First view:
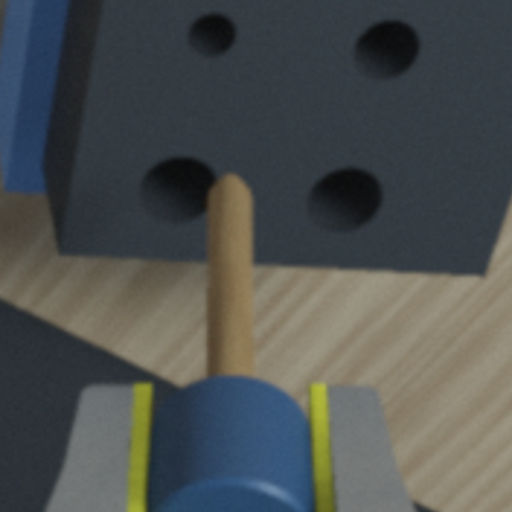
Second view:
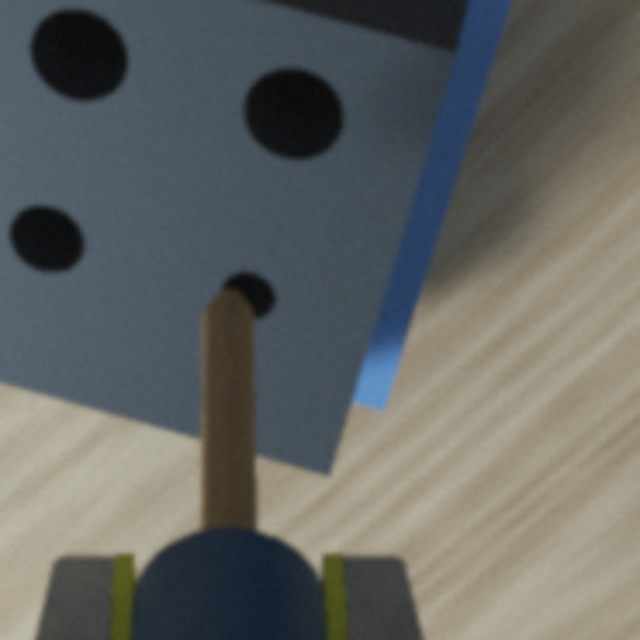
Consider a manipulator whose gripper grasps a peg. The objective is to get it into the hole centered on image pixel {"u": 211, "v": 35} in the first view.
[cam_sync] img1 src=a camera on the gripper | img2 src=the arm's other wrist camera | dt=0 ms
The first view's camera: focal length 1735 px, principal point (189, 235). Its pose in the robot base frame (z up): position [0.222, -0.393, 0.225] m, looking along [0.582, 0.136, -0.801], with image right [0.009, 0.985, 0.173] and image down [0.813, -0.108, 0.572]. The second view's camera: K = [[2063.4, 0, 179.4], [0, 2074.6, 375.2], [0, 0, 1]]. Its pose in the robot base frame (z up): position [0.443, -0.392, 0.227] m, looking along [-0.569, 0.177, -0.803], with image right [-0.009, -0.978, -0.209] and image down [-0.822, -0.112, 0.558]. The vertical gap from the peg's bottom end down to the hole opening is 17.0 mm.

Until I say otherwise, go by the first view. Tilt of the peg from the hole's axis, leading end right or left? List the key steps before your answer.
Leading end at (229, 183)
50 mm back along its center line: (230, 481)
If it were straight, that would be at (332, 477)
The difference has a component of 96.8 px left
At about 10.74 px/mm, that's 96.8 / 10.74 = 9.0 mm
Its rear end leans asin(9.0 / 50) = 10° that way, so its leading end points right
Final answer: Right
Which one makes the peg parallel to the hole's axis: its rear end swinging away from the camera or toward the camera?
Away
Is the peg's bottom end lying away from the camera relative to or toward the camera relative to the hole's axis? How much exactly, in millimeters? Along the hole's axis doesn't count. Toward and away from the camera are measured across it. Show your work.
The first view: leading end at (229, 183), hole at (211, 35)
The second view: leading end at (228, 300), hole at (248, 296)
Let g be the gap along the axis, d the offset away from the first view's camera, and s the offset to the right in the first view
s ≈ -4.0 mm
In the first view it looks 16.7 mm out along the axis: 0.51 g + 0.86 d + 0.02 s = 16.7
In the second view it looks 1.0 mm out along the axis: 0.56 g - 0.7 d + 0.45 s = 1.0
Solving: g = 16.9 mm, d = 9.5 mm
Final answer: Away, 9.5 mm
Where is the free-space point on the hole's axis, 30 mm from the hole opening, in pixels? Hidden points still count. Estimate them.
(263, 170)
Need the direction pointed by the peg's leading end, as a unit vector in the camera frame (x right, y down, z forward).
[0.02, -0.58, 0.82]
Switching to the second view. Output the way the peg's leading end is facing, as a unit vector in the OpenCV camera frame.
[0.02, -0.58, 0.82]
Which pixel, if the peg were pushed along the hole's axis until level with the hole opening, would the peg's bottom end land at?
(259, 213)
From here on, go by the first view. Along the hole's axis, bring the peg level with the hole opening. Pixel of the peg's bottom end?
(203, 108)
